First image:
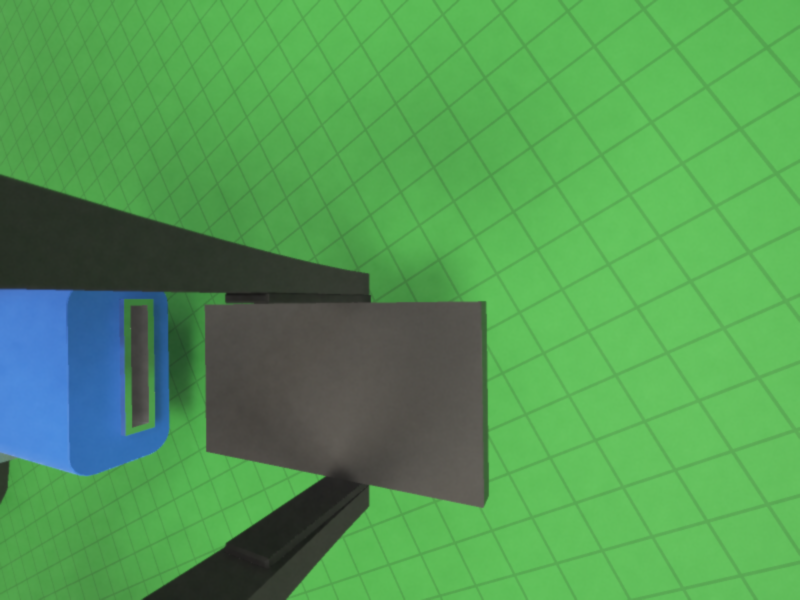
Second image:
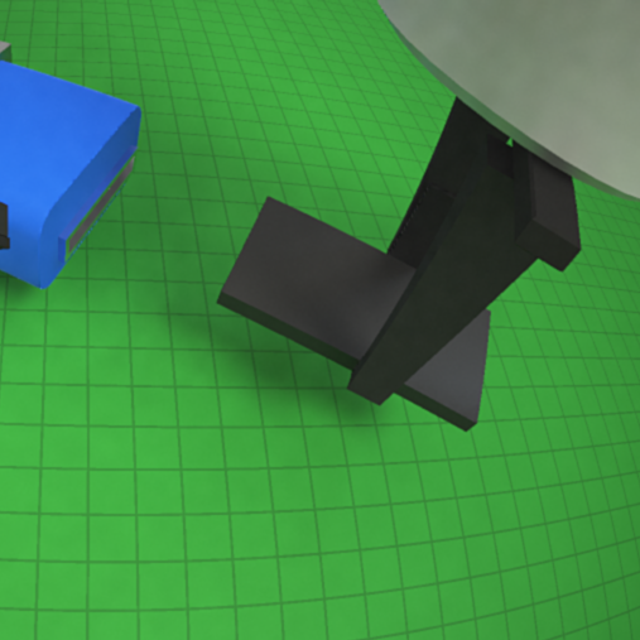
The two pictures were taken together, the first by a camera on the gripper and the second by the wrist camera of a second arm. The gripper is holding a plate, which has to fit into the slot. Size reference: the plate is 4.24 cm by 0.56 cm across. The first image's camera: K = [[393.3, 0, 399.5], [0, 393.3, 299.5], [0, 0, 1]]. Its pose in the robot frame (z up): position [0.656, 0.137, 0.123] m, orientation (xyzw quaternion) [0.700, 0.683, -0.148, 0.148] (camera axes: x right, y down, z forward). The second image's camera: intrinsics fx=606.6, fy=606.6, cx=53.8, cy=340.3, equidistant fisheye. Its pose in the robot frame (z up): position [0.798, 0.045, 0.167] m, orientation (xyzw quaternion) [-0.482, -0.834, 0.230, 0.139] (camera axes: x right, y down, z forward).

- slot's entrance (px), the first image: [140, 365]
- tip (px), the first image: [213, 376]
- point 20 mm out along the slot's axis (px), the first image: [178, 368]
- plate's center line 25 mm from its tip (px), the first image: [279, 382]
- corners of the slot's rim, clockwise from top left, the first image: [130, 305], [147, 305], [149, 422], [132, 427]
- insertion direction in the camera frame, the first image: [-0.91, 0.01, 0.41]
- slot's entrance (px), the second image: [103, 201]
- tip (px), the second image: [243, 245]
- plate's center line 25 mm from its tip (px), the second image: [322, 283]
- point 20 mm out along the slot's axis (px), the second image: [162, 227]
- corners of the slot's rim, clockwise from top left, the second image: [134, 156], [132, 169], [68, 253], [69, 240]
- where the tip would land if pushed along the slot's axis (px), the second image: [105, 184]
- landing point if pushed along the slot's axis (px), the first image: [118, 367]
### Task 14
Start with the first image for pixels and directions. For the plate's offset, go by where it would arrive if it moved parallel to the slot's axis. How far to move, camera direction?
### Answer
7.0 mm away from the camera.
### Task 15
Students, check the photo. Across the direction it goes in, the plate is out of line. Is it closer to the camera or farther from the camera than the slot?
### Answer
Closer
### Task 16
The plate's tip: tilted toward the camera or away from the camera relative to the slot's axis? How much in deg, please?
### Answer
0°
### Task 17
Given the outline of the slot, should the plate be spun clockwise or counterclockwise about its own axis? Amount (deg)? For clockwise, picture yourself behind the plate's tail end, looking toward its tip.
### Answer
0°
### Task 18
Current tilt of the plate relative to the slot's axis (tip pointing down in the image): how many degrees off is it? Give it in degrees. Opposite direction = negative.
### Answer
0
